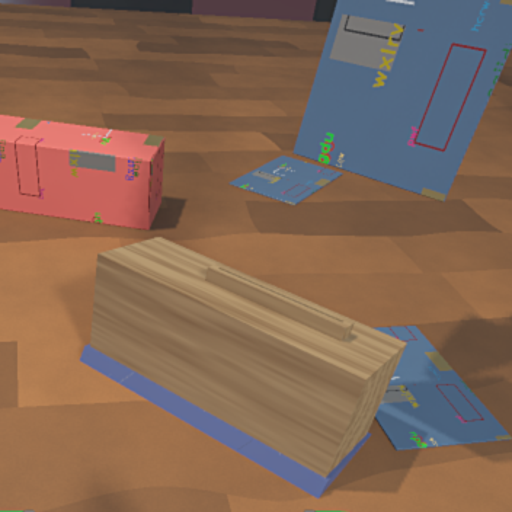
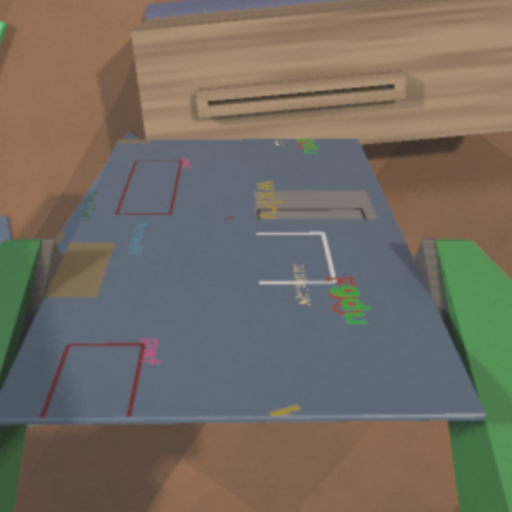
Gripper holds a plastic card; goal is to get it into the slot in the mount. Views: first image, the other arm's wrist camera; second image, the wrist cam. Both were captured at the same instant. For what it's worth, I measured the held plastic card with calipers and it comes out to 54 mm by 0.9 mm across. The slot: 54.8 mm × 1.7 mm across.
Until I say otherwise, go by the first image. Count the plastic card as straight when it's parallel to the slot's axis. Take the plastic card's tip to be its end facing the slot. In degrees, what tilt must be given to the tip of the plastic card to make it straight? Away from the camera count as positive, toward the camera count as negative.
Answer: +5.2°
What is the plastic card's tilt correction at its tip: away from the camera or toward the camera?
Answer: The tip needs 5.2° away from the camera.
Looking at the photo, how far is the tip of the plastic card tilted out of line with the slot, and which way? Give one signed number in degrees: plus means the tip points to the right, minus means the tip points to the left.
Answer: -1.8°
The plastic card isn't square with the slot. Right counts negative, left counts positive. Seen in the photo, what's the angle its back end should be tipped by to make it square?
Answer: 1.8°
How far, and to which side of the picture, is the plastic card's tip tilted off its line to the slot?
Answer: 1.8° to the left
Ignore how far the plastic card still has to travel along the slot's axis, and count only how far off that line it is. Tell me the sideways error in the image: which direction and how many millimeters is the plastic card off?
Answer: Right, 16.2 mm
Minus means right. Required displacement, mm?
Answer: 16.2 mm
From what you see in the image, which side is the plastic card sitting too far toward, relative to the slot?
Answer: The right
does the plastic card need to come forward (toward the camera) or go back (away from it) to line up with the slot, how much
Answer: back, 7.1 mm
